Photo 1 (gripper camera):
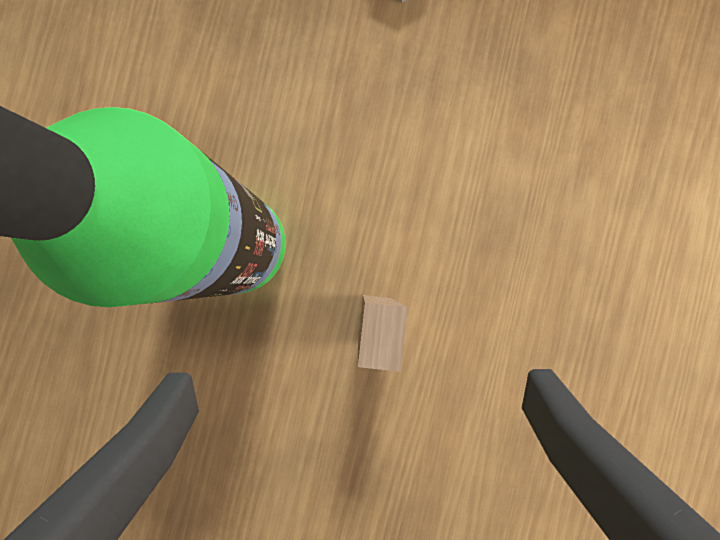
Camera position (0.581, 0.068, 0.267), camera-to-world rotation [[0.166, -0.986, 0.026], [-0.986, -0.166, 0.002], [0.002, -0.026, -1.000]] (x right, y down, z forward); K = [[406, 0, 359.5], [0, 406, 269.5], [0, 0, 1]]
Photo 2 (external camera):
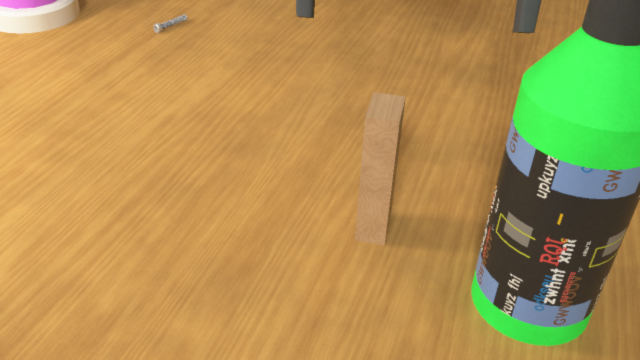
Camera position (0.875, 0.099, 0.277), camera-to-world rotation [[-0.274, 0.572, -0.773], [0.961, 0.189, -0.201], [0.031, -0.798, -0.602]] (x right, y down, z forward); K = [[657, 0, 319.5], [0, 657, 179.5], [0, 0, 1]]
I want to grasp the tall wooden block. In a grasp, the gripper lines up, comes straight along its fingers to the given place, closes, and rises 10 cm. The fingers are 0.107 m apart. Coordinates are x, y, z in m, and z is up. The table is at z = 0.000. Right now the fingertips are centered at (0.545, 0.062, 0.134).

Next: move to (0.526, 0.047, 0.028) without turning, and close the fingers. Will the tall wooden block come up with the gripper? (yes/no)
no
